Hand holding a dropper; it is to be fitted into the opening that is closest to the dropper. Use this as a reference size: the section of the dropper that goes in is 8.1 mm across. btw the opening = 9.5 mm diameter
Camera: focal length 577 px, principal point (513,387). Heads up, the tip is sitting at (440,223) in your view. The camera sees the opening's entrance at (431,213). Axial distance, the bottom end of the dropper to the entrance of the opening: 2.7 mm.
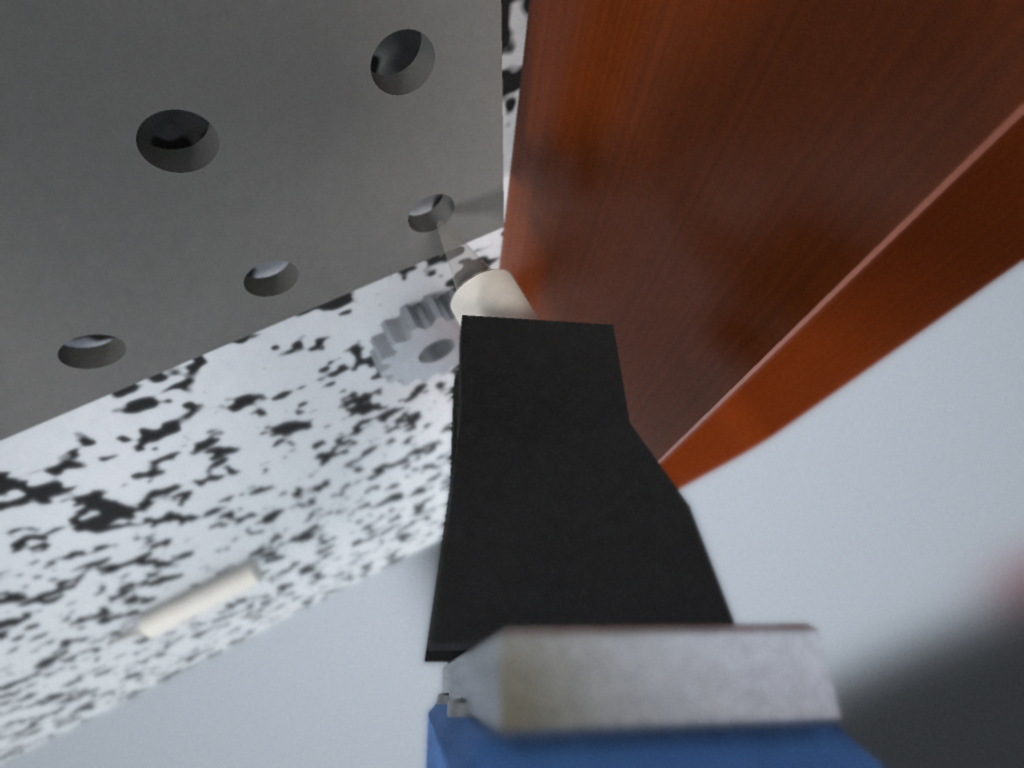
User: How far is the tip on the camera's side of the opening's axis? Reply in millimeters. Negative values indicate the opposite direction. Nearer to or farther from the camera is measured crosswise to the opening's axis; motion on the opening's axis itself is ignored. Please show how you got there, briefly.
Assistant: Tip at (440,223), opening at (431,213)
Gap along the axis ≈ 2.7 mm
Pushed straight in, it lands at (434,212)
Its miss has a component of 0.8 px away from the camera
Scale that way ≈ 3.47 px/mm
Offset = 0.8 / 3.47 = 0.2 mm
Final answer: -0.2
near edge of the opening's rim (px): (422,199)
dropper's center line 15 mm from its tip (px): (476,284)
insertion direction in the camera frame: [-0.47, -0.82, 0.34]
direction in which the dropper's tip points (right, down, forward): [-0.47, -0.82, 0.34]
